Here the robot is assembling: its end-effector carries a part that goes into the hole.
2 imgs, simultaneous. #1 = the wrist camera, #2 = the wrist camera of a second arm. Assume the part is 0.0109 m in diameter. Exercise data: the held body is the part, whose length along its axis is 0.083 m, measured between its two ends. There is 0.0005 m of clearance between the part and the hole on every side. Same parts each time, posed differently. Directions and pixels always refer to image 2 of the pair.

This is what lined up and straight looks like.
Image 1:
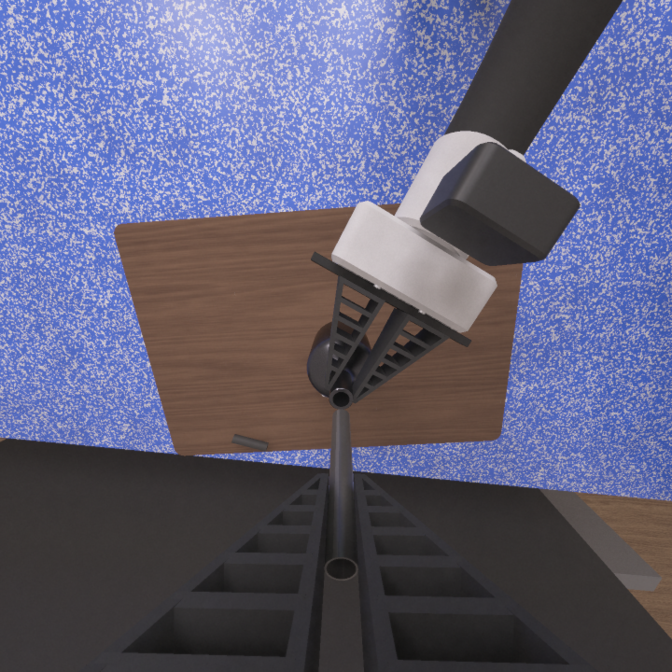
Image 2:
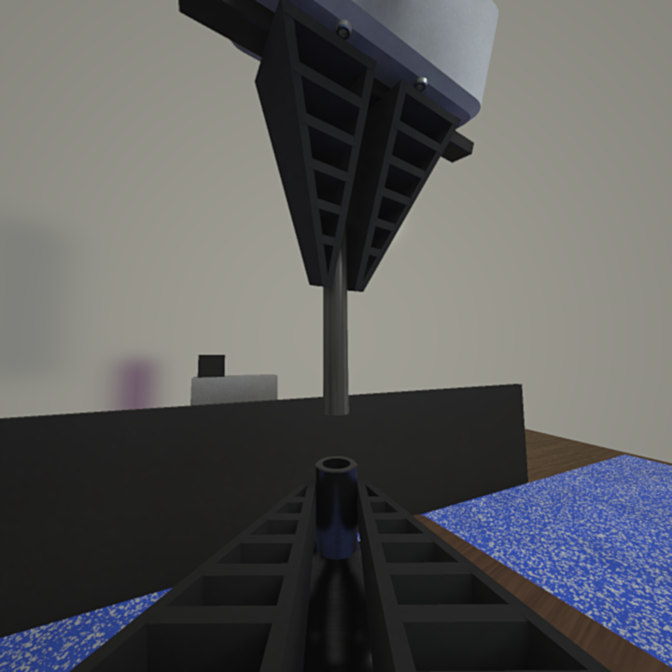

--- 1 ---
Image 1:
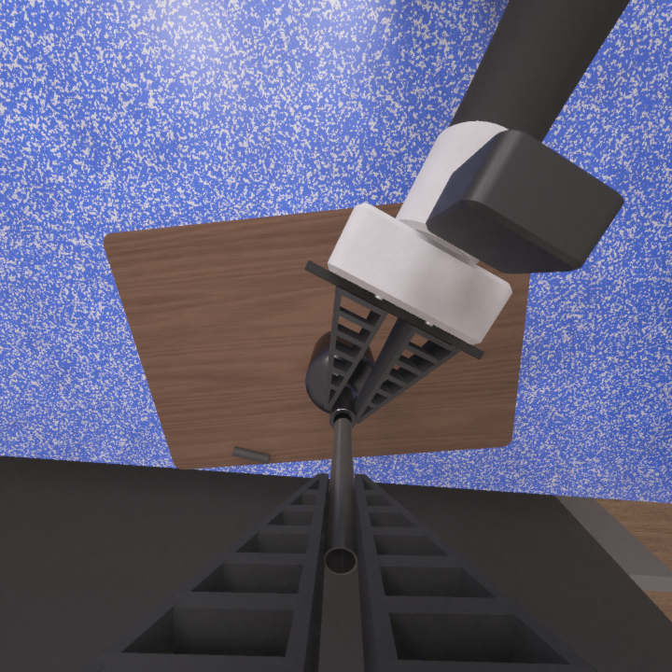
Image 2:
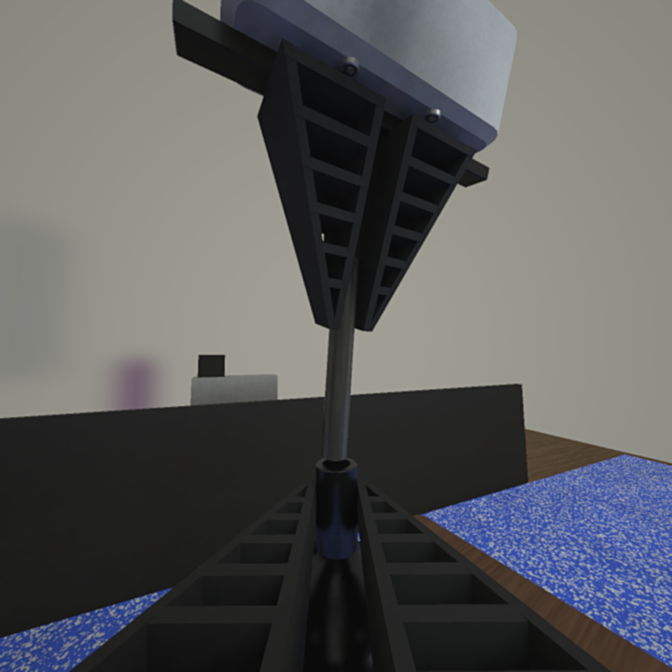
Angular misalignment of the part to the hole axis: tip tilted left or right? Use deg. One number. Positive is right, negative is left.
-4

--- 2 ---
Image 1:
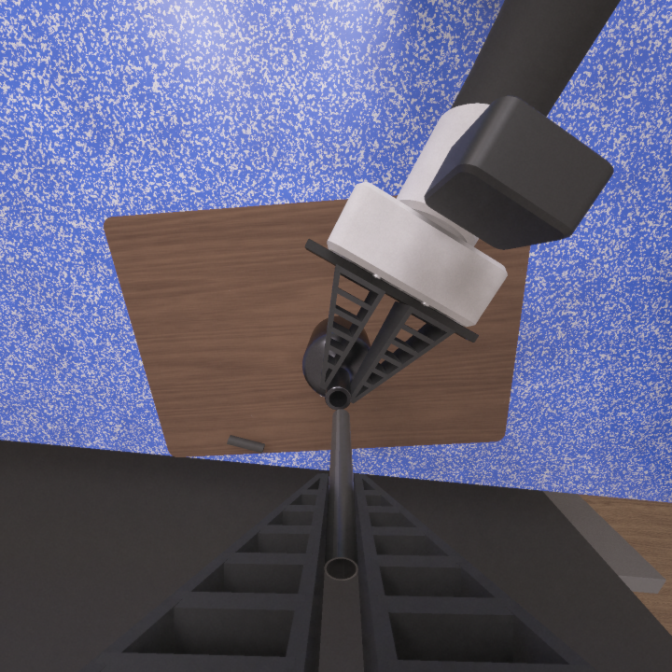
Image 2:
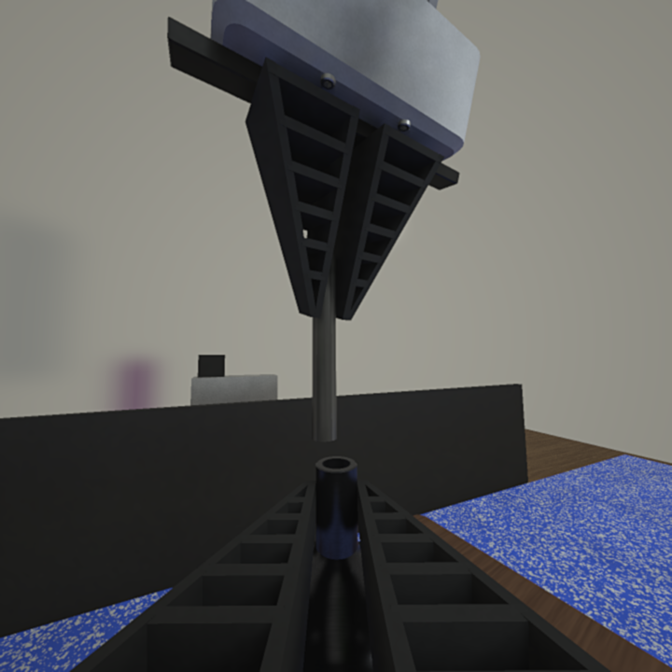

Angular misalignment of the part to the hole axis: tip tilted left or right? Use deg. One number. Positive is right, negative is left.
0

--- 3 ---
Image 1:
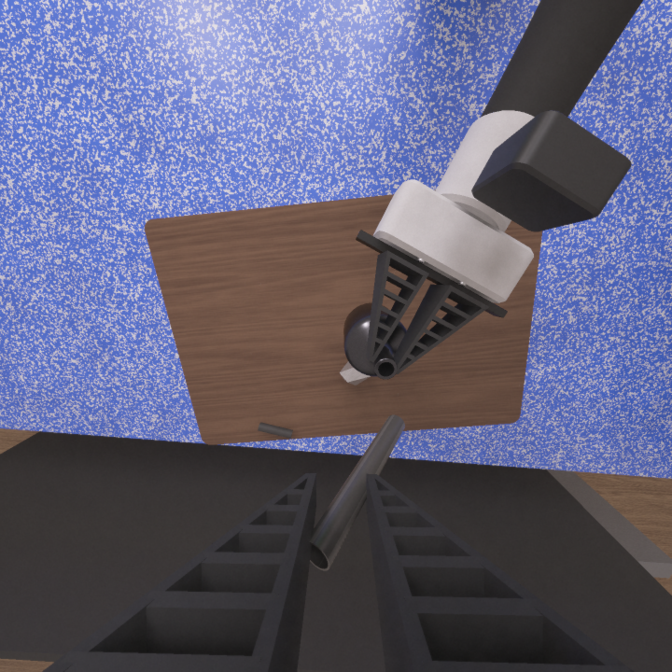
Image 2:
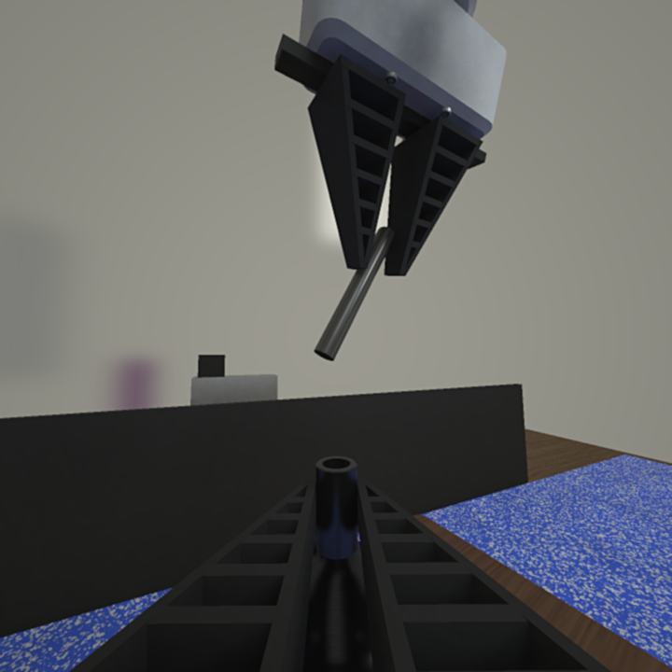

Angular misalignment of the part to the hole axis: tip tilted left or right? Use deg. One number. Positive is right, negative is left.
-26

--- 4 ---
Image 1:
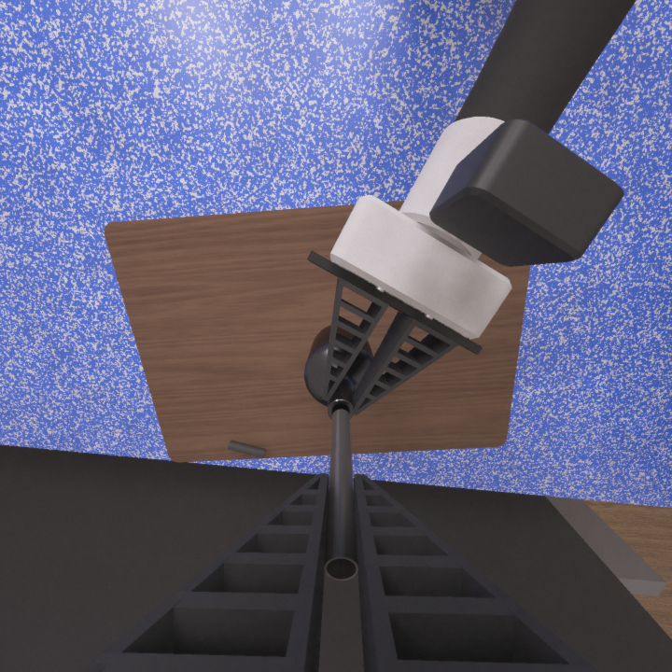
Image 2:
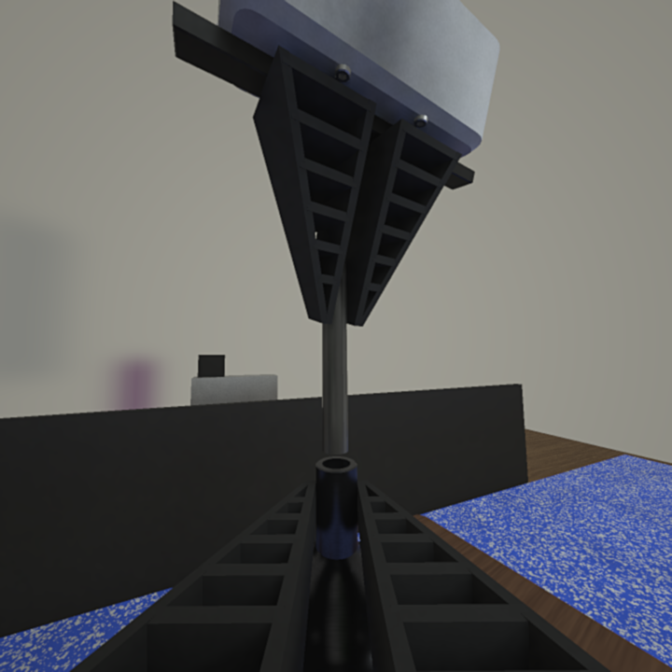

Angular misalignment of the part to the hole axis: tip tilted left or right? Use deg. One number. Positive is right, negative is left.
0
